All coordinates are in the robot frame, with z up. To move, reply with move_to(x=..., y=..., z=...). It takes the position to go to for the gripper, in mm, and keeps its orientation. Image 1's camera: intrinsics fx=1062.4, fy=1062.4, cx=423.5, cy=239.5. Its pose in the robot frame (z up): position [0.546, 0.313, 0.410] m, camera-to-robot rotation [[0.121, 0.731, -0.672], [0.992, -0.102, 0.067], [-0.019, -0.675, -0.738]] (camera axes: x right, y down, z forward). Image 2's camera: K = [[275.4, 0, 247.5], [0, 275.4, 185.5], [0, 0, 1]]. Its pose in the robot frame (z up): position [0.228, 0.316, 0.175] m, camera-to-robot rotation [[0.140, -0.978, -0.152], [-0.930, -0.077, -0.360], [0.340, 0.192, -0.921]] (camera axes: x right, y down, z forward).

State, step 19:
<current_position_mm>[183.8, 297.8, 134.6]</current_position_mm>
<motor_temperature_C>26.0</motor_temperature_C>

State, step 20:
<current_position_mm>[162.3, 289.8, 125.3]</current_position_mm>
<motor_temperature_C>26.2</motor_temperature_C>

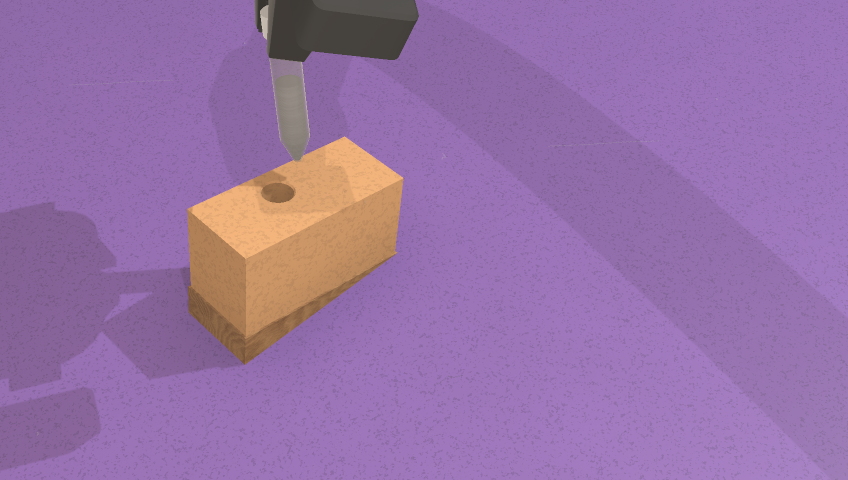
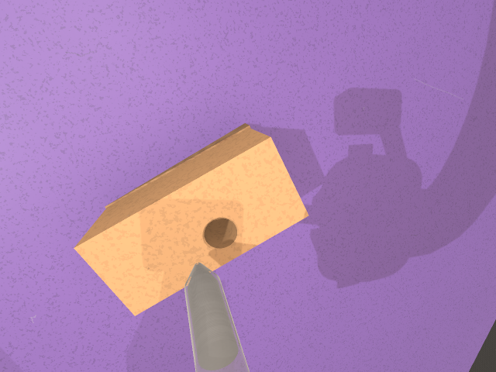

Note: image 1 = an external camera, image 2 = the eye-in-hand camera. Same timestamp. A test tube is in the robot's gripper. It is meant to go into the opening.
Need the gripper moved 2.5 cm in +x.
move_to(x=187.3, y=289.8, z=125.3)
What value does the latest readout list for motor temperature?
26.2 C
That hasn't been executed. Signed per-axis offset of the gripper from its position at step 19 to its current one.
[-21.5, -8.0, -9.3]
